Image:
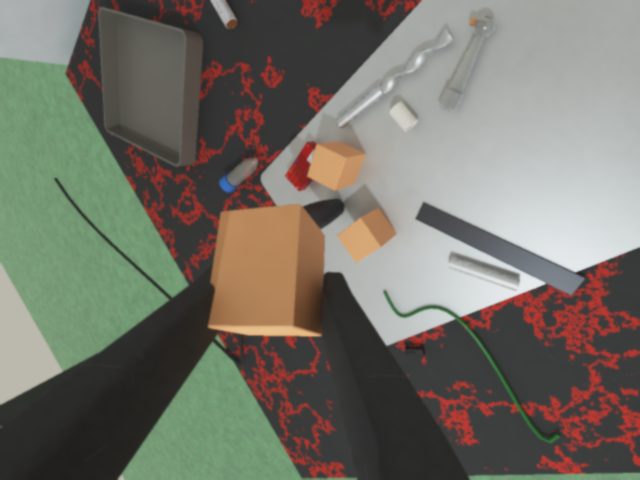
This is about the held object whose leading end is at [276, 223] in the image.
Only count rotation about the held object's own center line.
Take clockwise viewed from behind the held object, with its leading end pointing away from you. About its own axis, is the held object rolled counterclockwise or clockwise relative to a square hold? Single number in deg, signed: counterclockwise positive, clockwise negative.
19.8

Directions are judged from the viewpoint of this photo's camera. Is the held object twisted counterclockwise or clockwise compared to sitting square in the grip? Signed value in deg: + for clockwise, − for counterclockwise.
-19.8

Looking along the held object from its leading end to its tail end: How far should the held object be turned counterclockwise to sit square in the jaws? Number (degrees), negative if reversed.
19.8

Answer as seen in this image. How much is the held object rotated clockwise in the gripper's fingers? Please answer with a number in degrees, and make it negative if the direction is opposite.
-19.8
